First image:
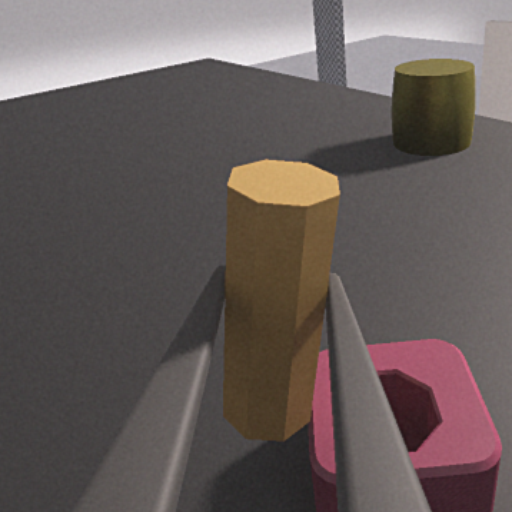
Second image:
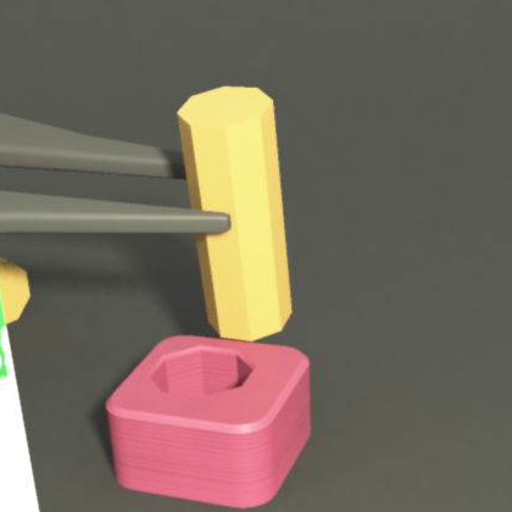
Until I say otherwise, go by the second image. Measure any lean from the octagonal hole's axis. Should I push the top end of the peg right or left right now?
Right

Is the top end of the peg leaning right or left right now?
Left

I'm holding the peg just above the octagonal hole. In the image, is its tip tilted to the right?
Yes

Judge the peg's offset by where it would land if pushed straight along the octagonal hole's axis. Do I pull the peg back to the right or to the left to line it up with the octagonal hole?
left

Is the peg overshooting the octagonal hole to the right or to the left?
right

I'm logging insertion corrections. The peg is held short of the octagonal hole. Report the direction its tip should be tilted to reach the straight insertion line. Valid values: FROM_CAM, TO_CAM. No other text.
TO_CAM

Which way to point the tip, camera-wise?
Toward the camera.

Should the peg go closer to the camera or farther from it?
Closer
